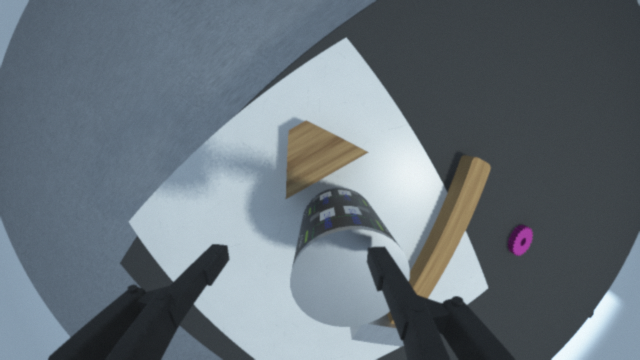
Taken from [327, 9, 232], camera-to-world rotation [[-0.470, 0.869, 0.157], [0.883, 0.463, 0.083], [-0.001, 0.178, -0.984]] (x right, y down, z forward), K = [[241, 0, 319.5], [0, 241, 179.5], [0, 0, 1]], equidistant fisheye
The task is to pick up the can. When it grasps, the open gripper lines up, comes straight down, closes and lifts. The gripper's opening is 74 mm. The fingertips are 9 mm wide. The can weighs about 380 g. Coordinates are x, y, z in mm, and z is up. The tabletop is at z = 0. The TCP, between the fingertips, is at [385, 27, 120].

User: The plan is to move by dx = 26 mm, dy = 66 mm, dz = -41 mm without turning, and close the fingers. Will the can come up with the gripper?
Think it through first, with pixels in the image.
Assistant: Open fingertips: [315, 291] and [408, 286]
Their height above the table: 79 mm
Way in: a finger hits the can at [313, 313].
Answer: No

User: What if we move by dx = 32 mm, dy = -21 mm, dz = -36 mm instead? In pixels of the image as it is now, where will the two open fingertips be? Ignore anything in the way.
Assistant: [207, 249] and [307, 254]

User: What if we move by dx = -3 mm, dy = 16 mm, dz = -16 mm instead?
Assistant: [264, 248] and [387, 247]

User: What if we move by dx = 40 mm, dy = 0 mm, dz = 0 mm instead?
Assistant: [210, 298] and [330, 306]

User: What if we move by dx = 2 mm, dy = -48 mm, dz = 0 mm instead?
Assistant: [159, 212] and [281, 217]

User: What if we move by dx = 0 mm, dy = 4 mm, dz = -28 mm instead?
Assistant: [248, 235] and [364, 236]

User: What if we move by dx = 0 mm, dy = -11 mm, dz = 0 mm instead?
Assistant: [211, 242] and [348, 246]

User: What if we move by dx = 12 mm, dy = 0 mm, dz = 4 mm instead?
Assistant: [220, 271] and [356, 275]
